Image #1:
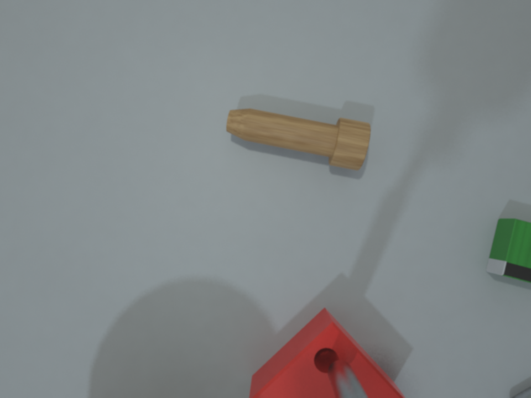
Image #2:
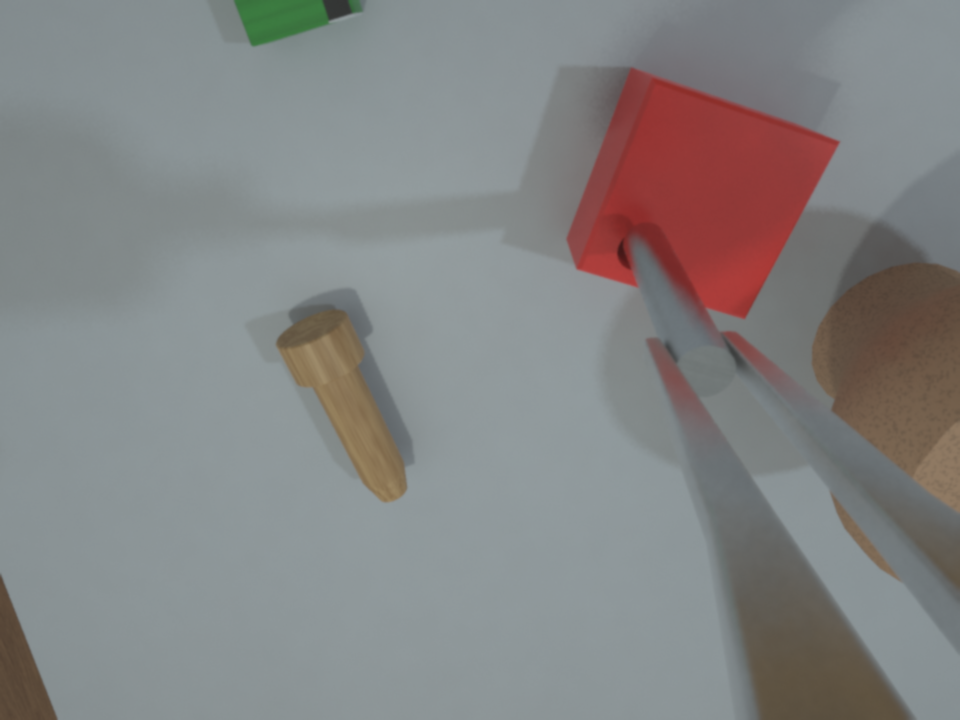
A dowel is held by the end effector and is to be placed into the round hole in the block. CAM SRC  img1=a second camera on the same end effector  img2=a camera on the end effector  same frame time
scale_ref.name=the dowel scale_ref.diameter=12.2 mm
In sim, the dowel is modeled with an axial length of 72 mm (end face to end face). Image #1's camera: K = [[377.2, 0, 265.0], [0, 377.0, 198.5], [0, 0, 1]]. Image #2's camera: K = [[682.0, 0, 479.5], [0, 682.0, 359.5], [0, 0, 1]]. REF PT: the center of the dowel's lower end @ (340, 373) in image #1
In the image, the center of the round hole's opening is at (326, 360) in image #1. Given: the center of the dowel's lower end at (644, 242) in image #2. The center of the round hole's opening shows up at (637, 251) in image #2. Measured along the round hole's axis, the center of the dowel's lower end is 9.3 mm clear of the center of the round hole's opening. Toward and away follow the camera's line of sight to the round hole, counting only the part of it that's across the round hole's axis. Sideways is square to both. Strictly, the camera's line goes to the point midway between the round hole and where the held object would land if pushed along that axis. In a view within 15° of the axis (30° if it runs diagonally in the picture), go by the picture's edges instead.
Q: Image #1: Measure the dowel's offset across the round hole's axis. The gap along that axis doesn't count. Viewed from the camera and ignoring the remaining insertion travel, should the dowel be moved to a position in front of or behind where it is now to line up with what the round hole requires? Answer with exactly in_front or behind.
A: in_front
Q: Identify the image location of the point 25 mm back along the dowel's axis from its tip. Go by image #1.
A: (350, 395)
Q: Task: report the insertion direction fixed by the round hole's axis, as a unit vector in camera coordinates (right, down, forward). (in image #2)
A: [0.01, -0.47, 0.88]
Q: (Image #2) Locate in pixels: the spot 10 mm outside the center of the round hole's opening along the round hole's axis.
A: (644, 262)
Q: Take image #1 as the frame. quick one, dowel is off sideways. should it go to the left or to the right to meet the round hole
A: to the left
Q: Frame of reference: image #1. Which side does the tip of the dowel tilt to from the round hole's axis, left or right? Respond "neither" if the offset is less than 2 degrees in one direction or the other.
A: neither
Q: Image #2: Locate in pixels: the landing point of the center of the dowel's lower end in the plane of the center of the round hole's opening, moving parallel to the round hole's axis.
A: (638, 232)
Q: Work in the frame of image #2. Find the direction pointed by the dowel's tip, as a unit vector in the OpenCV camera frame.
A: [0.04, -0.51, 0.86]
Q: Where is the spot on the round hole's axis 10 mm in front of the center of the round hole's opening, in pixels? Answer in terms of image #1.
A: (329, 368)
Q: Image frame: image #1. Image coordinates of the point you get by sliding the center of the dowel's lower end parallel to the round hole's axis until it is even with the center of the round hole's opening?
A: (337, 365)
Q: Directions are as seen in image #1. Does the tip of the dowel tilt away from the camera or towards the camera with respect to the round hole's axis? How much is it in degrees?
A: Away, 3 degrees
